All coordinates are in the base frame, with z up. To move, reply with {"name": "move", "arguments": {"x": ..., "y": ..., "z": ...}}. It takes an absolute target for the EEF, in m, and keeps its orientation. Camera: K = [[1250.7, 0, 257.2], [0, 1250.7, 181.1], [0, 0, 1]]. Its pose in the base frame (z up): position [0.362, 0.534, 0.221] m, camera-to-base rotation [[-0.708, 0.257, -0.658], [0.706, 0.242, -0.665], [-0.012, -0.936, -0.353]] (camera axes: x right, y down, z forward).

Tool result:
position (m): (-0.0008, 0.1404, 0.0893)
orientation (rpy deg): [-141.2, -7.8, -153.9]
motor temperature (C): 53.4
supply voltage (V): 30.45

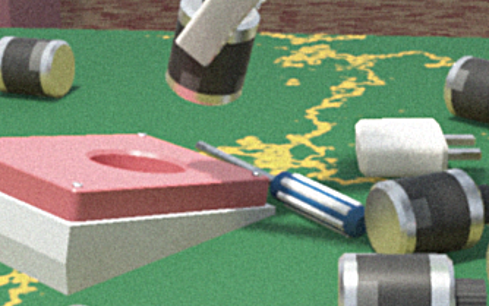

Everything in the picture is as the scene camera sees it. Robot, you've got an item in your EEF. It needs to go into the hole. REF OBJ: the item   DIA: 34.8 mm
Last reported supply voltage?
30.45 V
